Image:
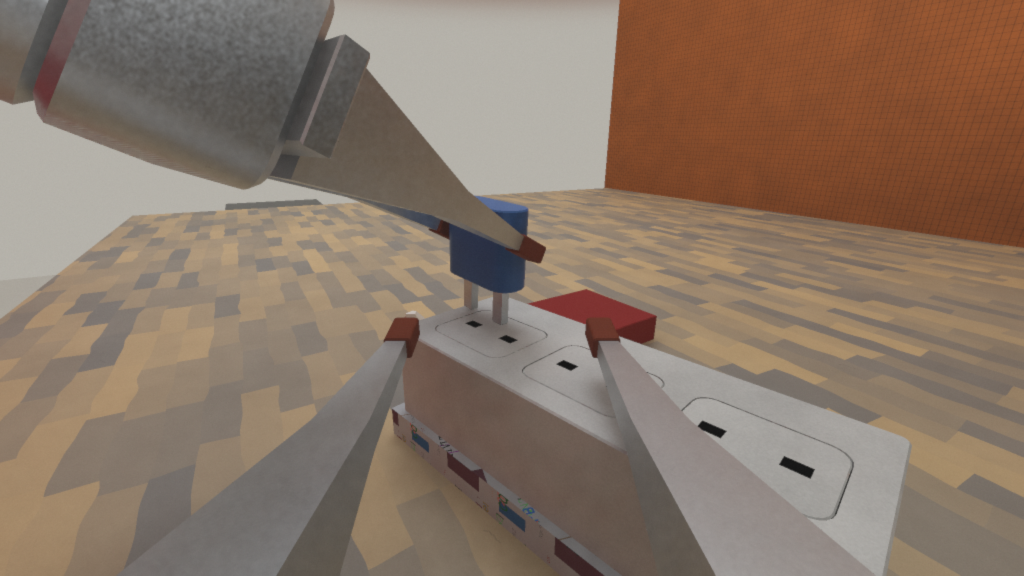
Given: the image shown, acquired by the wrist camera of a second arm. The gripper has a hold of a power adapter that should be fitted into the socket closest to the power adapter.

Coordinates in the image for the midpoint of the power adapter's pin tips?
[484, 314]
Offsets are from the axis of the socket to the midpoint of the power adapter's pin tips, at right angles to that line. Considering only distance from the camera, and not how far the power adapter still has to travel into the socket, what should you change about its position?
Move it closer to the camera
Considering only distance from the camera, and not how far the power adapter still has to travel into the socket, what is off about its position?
It is too far from the camera
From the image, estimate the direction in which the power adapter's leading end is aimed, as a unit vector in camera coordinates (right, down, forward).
[-0.04, 0.94, 0.35]
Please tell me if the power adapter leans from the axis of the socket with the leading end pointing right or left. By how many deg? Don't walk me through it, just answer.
Left, 1.5°
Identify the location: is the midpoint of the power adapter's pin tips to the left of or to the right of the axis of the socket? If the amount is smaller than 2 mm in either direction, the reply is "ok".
Left
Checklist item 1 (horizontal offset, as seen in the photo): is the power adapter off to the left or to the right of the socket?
Left
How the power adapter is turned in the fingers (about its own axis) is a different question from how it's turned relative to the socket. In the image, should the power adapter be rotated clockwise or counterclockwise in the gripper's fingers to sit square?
counterclockwise
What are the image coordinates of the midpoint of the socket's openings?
[490, 331]
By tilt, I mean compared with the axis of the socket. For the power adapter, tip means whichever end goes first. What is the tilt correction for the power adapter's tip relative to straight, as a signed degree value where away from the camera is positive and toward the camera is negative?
-1.7°
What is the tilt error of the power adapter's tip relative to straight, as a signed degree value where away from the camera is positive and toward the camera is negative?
+1.7°
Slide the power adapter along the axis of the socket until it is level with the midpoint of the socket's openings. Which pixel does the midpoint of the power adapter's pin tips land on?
[484, 316]
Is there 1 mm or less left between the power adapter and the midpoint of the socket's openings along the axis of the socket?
Yes
